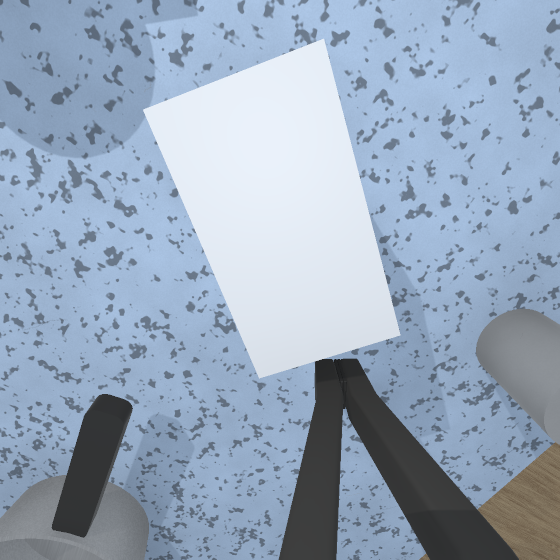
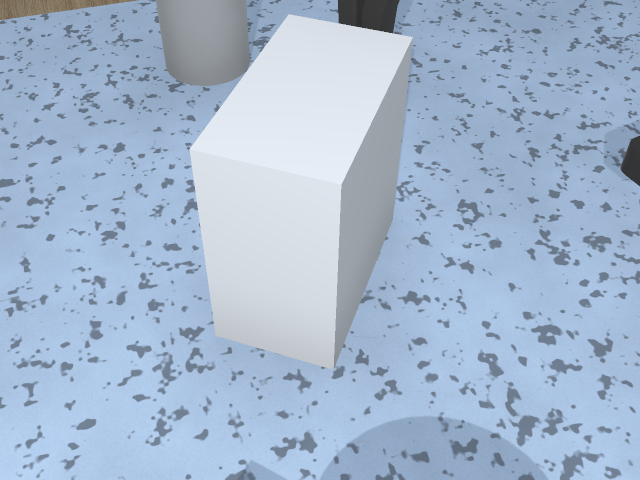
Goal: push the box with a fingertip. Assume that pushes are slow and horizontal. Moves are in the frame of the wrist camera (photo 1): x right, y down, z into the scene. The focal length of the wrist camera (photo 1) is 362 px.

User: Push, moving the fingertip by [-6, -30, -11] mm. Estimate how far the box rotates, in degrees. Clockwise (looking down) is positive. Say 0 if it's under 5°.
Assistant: 0

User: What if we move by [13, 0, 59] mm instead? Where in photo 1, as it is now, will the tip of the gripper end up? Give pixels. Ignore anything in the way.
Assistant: [342, 347]
